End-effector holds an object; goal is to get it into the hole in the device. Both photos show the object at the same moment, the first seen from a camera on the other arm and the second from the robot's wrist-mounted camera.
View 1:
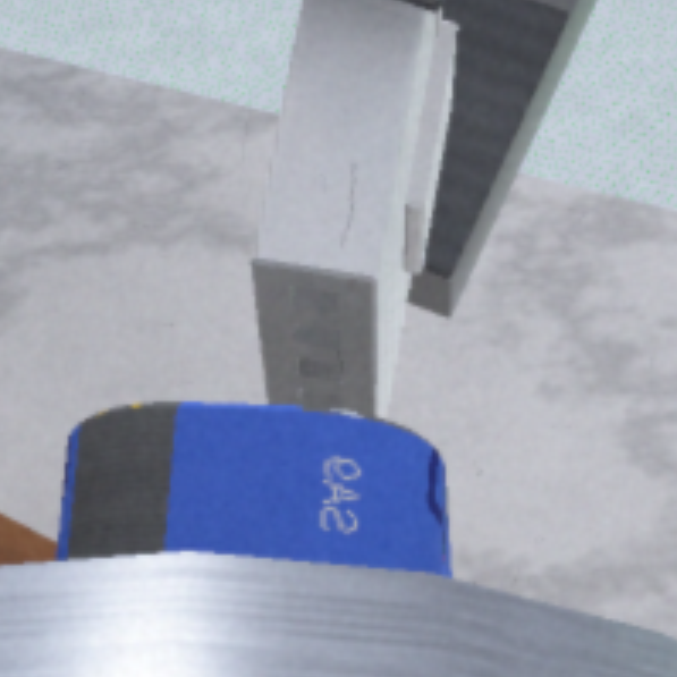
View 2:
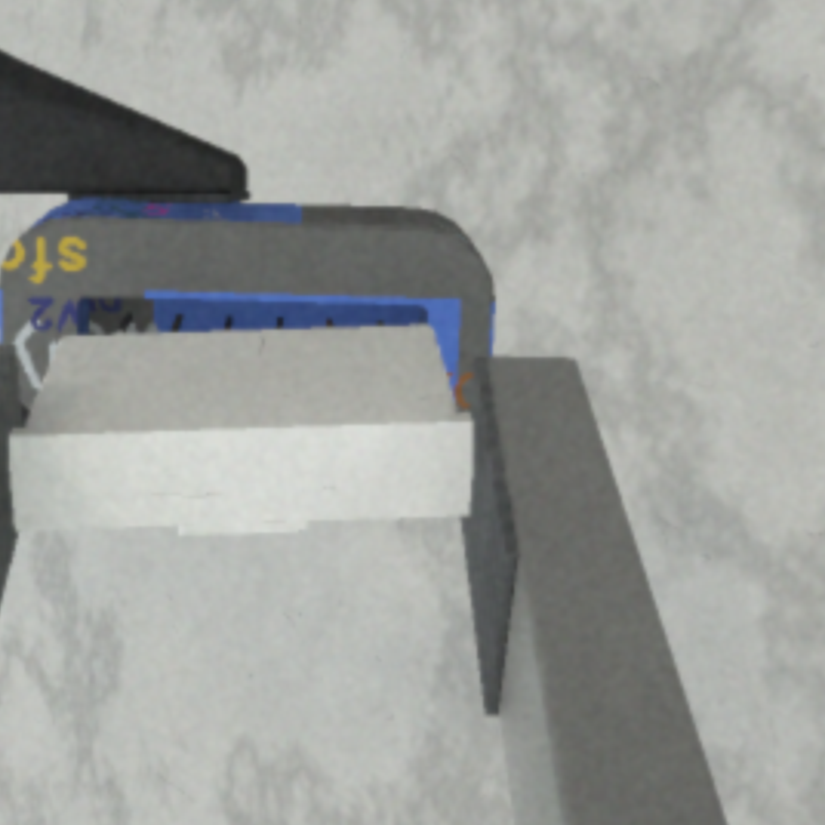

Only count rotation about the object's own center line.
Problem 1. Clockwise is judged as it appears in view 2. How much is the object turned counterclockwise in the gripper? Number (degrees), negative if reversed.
3
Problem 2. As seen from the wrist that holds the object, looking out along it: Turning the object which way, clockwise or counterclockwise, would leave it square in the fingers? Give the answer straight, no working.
Clockwise
